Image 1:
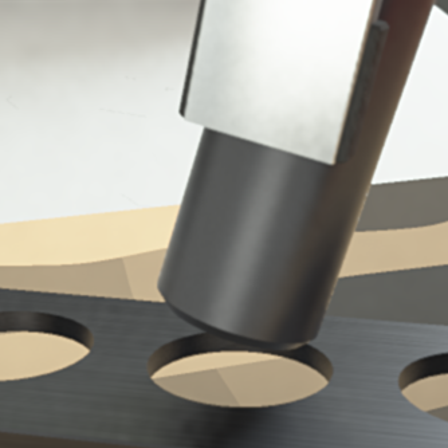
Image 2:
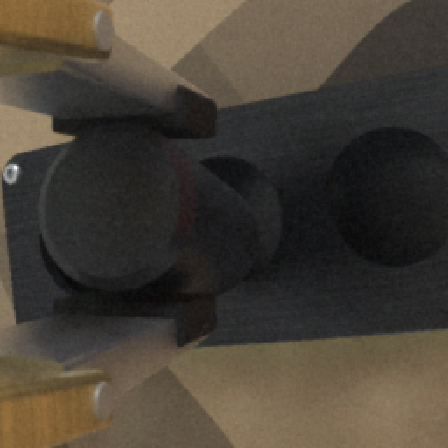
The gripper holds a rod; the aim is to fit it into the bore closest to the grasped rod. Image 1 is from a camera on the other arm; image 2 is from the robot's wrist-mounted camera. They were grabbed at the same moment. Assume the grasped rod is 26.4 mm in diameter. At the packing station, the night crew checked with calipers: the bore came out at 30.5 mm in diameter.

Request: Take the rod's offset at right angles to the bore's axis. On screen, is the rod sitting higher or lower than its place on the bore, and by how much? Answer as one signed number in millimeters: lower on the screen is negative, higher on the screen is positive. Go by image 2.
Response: -4.3 mm

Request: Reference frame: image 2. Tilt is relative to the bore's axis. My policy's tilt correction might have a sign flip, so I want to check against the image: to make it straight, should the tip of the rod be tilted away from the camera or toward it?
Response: The tip should be tilted toward the camera.

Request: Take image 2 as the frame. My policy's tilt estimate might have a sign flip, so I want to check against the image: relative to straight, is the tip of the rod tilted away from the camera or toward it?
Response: The tip is tilted away from the camera.

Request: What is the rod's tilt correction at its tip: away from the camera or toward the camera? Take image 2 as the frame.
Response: The tip needs 14.7° toward the camera.

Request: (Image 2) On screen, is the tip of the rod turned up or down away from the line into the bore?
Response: down

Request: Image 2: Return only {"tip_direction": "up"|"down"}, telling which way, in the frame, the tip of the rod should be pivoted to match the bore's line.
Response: {"tip_direction": "up"}
